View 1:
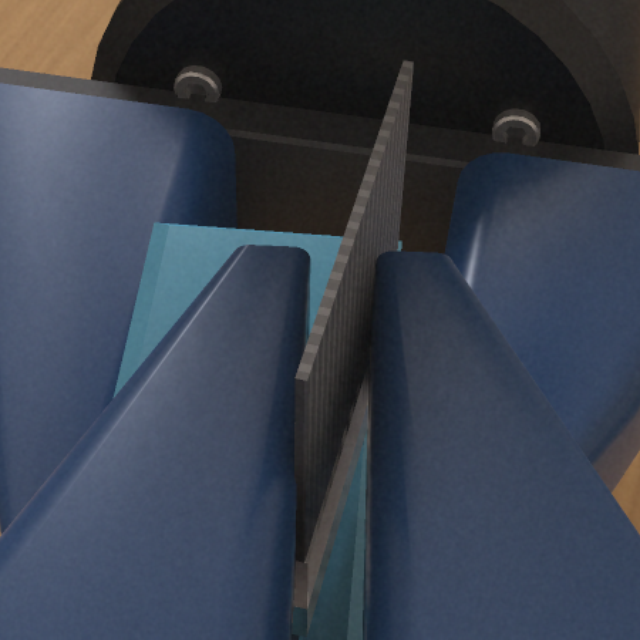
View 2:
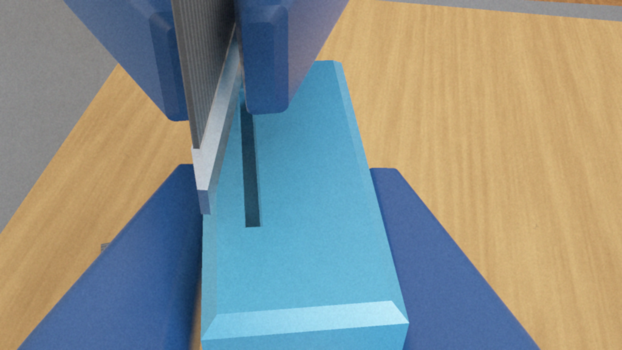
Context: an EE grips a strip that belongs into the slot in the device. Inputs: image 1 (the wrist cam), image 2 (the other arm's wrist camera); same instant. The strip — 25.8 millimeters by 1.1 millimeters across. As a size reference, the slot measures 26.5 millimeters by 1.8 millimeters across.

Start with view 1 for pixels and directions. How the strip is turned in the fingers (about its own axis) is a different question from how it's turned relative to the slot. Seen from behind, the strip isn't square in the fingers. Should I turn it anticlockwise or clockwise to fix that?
anticlockwise
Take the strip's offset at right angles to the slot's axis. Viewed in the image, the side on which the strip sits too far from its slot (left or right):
Right
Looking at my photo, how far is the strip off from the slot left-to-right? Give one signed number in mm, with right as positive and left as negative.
+3 mm
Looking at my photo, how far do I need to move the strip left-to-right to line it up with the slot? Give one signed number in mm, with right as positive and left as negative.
-3 mm
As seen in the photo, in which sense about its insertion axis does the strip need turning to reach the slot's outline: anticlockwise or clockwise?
anticlockwise
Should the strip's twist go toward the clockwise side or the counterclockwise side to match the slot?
counterclockwise
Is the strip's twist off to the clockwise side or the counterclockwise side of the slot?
clockwise
